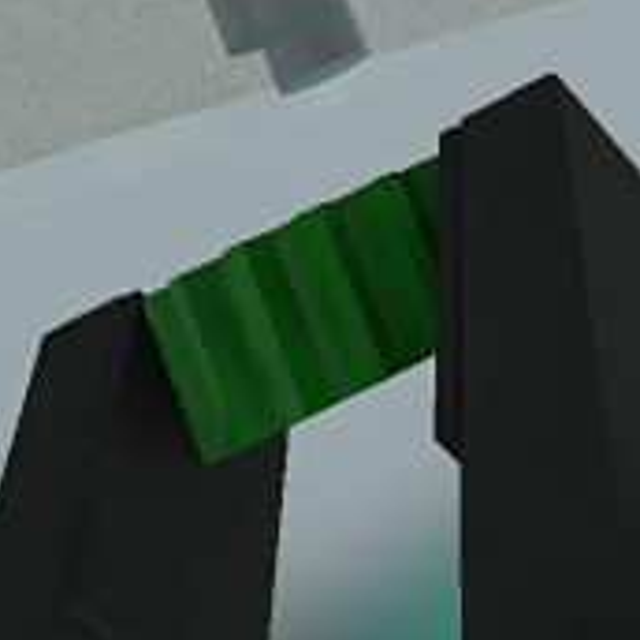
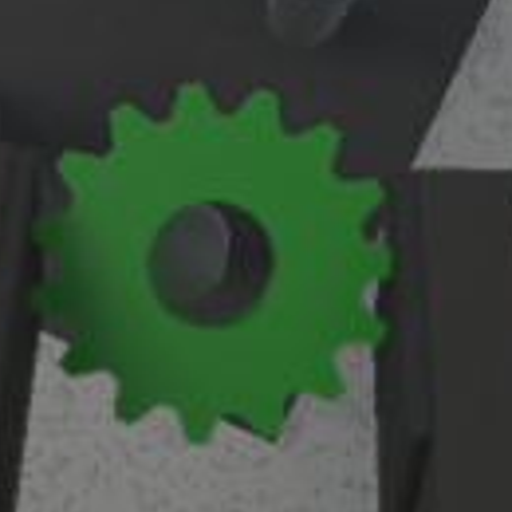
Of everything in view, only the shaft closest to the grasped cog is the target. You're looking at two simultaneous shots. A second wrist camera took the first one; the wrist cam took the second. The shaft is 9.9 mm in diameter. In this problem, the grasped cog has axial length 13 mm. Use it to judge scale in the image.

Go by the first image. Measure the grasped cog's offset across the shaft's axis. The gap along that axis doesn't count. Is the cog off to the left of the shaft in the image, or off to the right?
It's off to the left.

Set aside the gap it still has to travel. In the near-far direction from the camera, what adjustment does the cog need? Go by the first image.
Move it nearer the camera.

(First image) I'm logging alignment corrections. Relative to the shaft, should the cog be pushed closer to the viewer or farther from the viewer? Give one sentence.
It should be pushed closer to the viewer.
